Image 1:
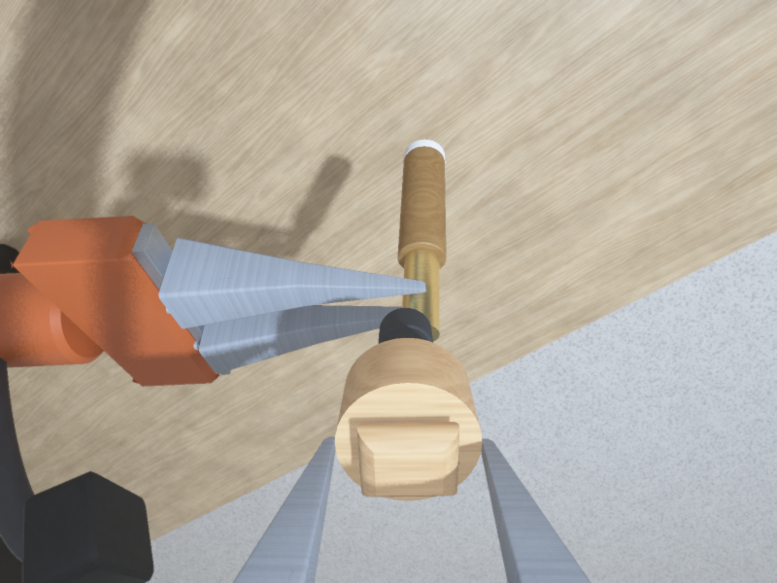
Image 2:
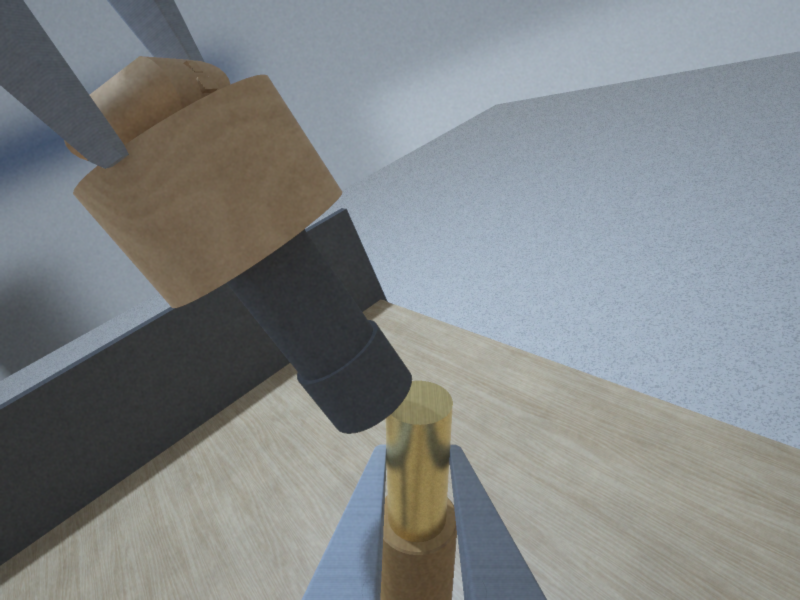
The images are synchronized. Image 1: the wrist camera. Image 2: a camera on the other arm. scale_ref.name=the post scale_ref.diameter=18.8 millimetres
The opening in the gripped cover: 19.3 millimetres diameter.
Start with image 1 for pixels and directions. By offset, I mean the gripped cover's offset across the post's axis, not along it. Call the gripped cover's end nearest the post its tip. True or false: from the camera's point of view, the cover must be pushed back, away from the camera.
True

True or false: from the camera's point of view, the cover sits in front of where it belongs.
True

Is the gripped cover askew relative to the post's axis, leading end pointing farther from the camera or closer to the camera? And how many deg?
farther, 31°

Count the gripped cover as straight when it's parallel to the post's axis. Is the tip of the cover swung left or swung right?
It's swung left.

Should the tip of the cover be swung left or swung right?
It should be swung right.
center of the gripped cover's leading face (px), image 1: [405, 331]
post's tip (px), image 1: [420, 334]
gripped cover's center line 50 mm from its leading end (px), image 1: [407, 395]
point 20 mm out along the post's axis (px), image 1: [419, 371]
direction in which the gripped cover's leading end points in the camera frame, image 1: [0.01, -0.38, 0.92]
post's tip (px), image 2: [418, 401]
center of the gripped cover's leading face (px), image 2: [373, 399]
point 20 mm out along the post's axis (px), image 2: [419, 340]
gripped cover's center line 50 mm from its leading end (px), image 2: [254, 240]
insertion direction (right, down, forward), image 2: [0.00, 0.88, 0.47]
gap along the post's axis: 6.1 mm
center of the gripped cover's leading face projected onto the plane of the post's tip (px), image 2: [374, 417]
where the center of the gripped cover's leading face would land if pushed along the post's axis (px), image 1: [405, 320]

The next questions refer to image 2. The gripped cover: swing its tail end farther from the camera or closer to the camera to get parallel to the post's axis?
closer
